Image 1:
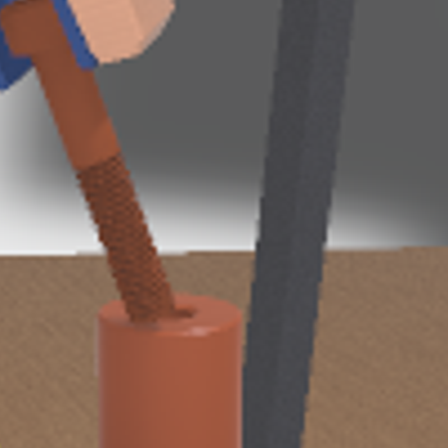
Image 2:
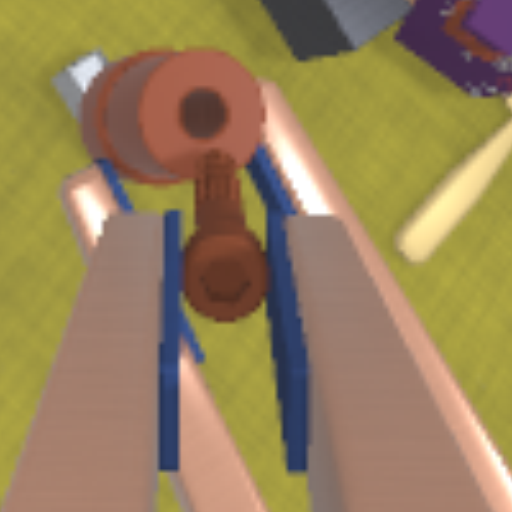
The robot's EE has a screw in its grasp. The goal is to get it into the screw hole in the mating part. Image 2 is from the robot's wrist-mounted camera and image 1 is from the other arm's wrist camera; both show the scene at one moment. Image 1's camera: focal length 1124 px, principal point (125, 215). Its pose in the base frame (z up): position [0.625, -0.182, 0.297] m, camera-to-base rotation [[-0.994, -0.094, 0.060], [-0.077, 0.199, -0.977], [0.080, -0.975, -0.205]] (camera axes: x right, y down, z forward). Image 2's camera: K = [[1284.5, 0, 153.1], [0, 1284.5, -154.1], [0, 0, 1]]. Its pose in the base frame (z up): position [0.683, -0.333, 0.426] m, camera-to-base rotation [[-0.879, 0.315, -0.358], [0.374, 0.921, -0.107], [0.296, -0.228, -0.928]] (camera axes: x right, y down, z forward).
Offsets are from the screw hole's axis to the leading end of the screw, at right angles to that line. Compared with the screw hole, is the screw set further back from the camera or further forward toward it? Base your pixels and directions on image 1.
Further forward

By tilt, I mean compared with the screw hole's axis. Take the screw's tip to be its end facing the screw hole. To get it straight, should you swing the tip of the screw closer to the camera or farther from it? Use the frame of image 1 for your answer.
closer

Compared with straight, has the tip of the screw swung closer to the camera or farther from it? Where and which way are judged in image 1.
farther

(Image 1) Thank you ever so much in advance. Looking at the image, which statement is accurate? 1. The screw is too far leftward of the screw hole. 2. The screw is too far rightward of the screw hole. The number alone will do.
1

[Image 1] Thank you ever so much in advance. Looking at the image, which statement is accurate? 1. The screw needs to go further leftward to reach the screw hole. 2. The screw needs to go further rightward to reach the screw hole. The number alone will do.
2
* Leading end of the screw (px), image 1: (153, 312)
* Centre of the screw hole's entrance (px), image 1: (169, 311)
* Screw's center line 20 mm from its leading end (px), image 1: (95, 157)
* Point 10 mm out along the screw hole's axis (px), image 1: (170, 231)
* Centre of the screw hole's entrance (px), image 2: (203, 114)
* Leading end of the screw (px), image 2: (216, 170)
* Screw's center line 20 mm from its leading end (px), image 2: (220, 219)
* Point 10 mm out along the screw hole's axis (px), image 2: (222, 113)
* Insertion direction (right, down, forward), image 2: [-0.21, 0.21, 0.95]
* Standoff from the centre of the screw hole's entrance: 1.8 mm
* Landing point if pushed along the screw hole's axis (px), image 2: (212, 169)
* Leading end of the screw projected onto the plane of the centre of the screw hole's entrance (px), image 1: (153, 327)

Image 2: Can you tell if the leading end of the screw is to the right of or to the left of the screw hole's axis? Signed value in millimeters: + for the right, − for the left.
1.3
